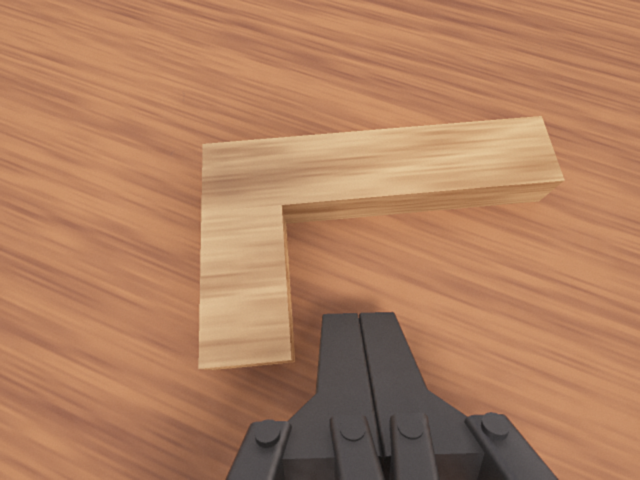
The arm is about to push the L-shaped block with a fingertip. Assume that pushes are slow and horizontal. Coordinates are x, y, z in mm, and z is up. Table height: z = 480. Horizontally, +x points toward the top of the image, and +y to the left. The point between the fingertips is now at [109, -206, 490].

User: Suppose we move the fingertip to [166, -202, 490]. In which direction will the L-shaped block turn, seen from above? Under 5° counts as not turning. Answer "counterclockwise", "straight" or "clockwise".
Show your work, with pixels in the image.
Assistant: The push goes from [358, 329] to [338, 151].
In the image, it goes mostly up.
The center of mass is at [342, 203].
The push's line passes through the center of mass.
Pushing up, through the center of mass, slides it with almost no turn.
Answer: straight
